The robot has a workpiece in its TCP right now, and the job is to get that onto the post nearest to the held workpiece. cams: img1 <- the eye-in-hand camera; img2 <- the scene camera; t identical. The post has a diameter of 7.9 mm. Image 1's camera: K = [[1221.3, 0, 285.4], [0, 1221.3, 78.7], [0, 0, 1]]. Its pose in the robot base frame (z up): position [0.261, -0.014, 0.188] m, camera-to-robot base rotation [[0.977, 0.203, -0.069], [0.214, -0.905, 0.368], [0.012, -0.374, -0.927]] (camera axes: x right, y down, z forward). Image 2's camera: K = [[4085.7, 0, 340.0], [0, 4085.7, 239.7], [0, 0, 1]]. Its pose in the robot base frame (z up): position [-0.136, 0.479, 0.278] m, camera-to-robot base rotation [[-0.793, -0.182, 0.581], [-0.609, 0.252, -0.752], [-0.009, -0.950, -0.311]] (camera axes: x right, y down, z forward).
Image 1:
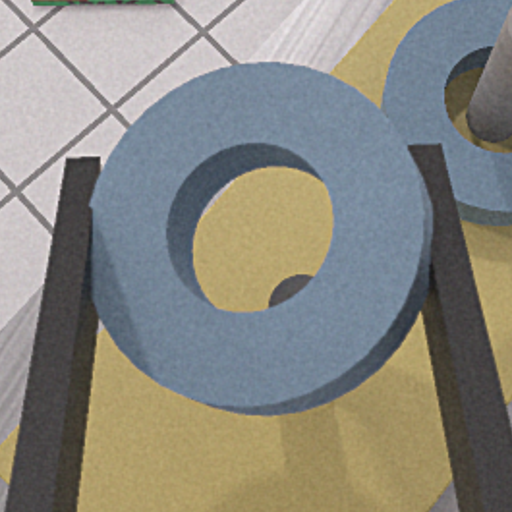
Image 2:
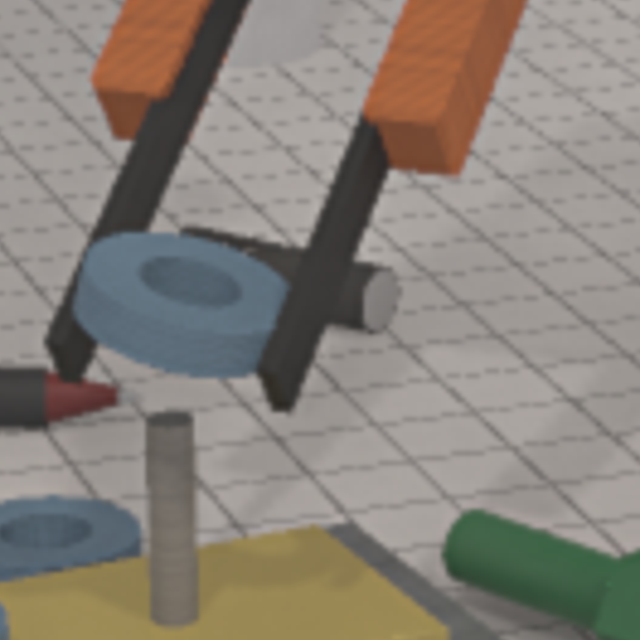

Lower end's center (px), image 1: [270, 245]
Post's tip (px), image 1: [302, 308]
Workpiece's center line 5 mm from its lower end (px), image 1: [257, 233]
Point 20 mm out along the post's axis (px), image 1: [307, 267]
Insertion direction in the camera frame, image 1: [-0.01, 0.37, 0.93]
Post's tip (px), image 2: [169, 419]
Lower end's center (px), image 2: [179, 327]
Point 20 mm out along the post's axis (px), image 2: [166, 300]
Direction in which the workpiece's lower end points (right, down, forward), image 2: [-0.23, 0.89, 0.40]
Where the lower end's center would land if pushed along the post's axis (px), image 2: [181, 428]
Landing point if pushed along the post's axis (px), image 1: [270, 281]
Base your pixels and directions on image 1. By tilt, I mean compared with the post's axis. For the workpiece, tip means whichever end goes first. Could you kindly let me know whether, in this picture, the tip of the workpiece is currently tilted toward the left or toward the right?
The tip is tilted toward the right.
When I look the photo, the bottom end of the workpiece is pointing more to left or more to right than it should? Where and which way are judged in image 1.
right
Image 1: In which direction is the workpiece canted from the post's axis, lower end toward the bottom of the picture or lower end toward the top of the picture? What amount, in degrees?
0°
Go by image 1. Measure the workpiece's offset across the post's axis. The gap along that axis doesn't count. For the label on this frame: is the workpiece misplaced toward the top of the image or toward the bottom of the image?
Top
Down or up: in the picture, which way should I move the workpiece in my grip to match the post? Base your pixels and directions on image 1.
down
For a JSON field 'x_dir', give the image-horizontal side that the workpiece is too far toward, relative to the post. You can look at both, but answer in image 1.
left
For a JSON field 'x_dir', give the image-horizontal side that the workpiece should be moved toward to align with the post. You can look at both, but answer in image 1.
right
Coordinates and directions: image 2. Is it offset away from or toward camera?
Toward
